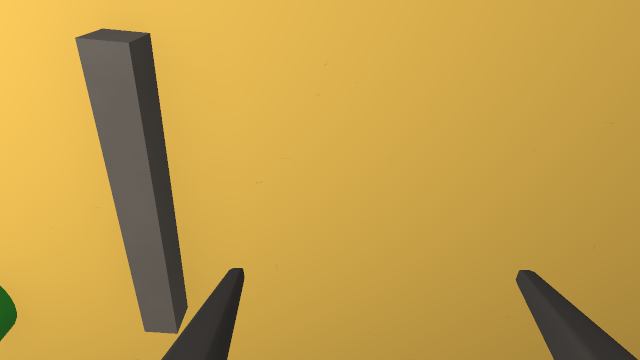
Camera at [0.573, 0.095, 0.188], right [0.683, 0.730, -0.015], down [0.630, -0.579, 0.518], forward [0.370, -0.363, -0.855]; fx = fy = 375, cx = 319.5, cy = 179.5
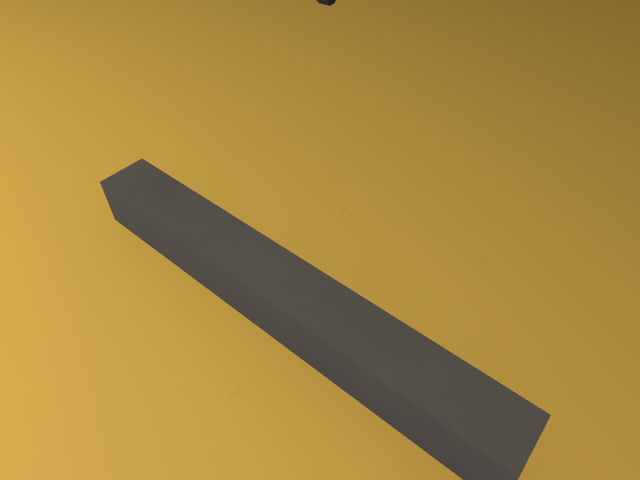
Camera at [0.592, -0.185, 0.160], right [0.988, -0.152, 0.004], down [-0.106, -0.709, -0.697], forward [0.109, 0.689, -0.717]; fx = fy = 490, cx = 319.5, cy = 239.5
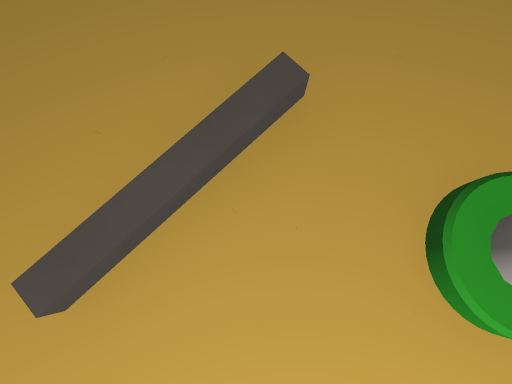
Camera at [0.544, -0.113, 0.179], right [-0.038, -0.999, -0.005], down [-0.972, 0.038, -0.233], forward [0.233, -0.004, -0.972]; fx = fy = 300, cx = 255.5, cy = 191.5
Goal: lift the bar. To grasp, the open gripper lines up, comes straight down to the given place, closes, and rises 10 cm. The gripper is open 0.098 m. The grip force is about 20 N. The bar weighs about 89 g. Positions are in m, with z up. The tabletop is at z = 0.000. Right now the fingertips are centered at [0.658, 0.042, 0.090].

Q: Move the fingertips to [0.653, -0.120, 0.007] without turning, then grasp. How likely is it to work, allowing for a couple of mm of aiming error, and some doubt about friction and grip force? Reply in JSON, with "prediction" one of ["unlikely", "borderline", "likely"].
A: {"prediction": "likely"}
